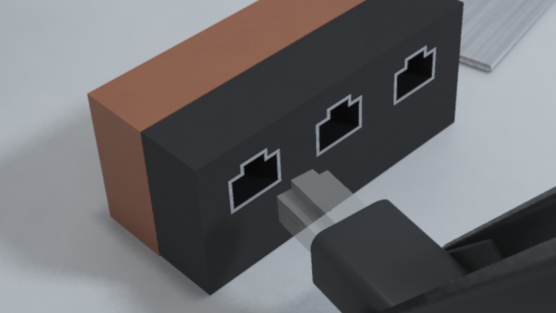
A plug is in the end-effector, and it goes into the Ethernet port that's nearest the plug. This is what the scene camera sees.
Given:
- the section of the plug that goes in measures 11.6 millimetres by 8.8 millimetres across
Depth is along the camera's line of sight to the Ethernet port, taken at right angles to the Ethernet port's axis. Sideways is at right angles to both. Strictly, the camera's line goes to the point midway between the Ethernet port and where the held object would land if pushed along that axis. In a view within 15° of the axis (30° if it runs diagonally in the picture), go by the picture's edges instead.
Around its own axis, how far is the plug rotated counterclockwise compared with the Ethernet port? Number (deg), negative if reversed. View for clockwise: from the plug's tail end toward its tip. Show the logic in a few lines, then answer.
Across its tip, its midline runs from [277, 208] to [327, 182]
Matched to the Ethernet port, that would run from [277, 207] to [327, 182]
So it's rolled about 2° counterclockwise
Final answer: +2

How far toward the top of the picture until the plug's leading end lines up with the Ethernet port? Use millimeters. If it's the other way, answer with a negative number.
-3.0

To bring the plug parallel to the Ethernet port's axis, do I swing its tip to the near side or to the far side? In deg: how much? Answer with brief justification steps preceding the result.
If it were straight, the plug would be seen about 58° from end-on
It's seen about 52° from end-on
Its tail end leans 58 - 52 = 6° to the near side, so its tip points to the far side
Final answer: 6 degrees to the near side

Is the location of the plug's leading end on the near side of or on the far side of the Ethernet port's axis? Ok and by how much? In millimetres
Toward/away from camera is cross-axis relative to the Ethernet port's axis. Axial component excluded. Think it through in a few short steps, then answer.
Tip at [302, 195], Ethernet port at [255, 181]
Gap along the axis ≈ 13.7 mm
Pushed straight in, it lands at [253, 161]
Its miss has a component of 12.1 px to the near side
Scale that way ≈ 2.89 px/mm
Offset = 12.1 / 2.89 = 4.2 mm
Final answer: 4.2 mm to the near side

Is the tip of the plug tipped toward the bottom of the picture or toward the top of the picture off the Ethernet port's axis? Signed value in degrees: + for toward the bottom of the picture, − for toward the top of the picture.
-8

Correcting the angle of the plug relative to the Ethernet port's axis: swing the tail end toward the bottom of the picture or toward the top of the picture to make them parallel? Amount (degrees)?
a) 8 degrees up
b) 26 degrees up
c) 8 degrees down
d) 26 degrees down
a
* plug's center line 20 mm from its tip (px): [366, 256]
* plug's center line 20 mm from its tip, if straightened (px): [380, 247]
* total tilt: 10 degrees
